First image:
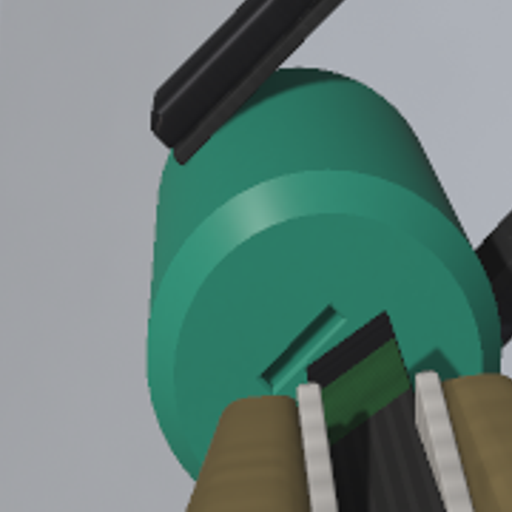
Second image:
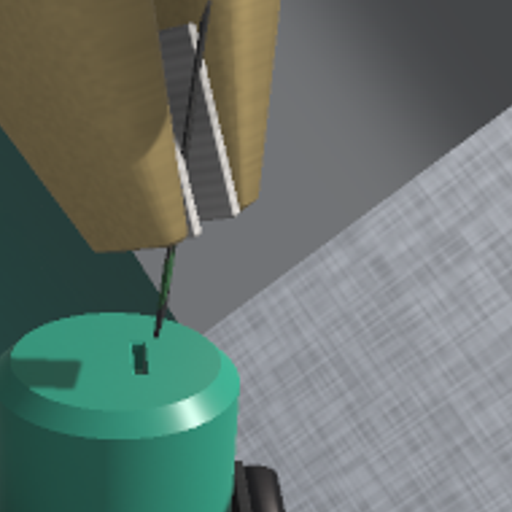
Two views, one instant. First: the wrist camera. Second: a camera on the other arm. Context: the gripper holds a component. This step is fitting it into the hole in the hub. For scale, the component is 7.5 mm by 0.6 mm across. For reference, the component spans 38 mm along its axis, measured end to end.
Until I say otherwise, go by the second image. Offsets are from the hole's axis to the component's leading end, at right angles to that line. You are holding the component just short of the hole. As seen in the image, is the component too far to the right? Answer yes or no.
Yes
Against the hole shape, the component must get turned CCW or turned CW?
CCW
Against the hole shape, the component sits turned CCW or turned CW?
CW
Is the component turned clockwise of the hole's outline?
Yes.
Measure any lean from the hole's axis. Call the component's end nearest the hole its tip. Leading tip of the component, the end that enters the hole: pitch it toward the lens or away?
Toward the lens
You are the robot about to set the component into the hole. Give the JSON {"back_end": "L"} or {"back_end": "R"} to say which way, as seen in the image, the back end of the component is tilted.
{"back_end": "R"}
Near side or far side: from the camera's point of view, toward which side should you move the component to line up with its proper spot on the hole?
Far side
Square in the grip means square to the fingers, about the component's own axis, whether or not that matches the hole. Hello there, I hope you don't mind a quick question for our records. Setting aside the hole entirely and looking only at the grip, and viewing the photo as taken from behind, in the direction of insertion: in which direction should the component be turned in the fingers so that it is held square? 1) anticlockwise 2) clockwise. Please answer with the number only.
2
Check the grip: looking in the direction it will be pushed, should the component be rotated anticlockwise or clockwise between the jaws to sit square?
It should be rotated clockwise between the jaws.
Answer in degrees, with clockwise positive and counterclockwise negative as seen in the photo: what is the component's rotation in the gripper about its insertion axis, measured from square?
-29°
